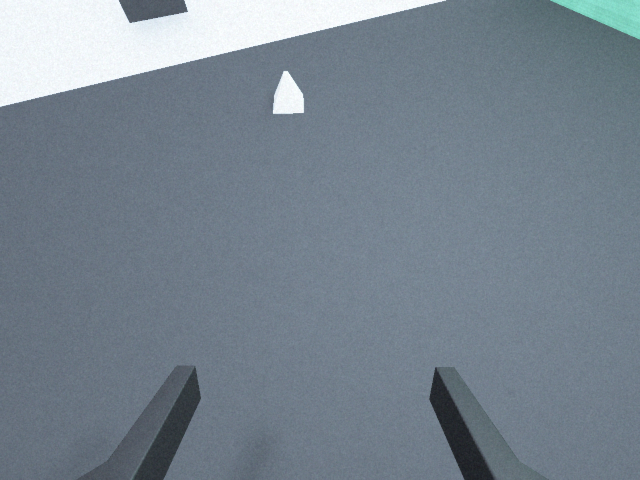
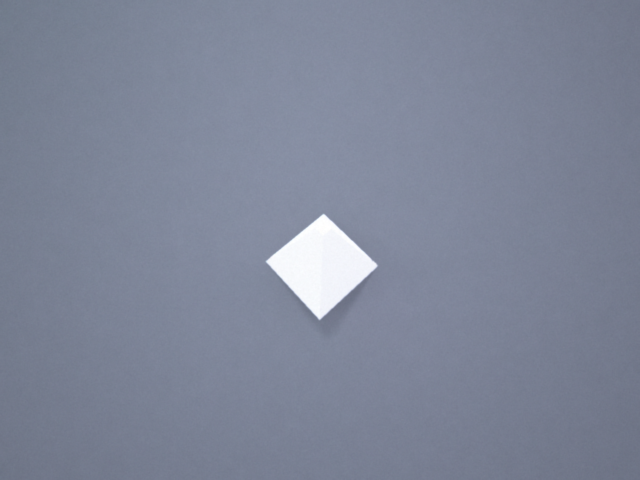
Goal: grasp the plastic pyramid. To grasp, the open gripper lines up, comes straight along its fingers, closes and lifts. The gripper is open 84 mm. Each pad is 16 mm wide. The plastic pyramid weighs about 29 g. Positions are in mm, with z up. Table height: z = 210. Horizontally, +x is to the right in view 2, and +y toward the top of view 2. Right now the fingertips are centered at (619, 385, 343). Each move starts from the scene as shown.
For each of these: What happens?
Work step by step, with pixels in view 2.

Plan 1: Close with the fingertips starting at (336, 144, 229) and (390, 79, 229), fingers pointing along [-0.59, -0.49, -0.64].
Open fingertips: (271, 197) and (379, 316)
Their height above the table: 19 mm
Way in: clear.
The fingers overlap it by 17 mm from their tips.
Width at the pads: 31 mm
Once gripped, the pads press on it about 25° from head-on.
Weight: about 29 g
Center of mass: (322, 255)
The pads can hold that.
Answer: It's held firmly, and lifts cleanly.

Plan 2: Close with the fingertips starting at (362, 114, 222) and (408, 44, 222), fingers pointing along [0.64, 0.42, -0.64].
Open fingertips: (319, 253) and (421, 400)
Their height above the table: 12 mm
Way in: a finger hits the plastic pyramid at (297, 240).
Answer: A finger hits the plastic pyramid on the way in.

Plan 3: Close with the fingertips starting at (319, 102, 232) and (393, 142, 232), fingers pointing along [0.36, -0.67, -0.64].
Open fingertips: (229, 268) and (377, 197)
Their height above the table: 22 mm
Way in: clear.
The fingers overlap it by 4 mm from their tips.
They meet a corner or a slope.
That's too steep for friction to hold.
Answer: It slips out as the fingers close.
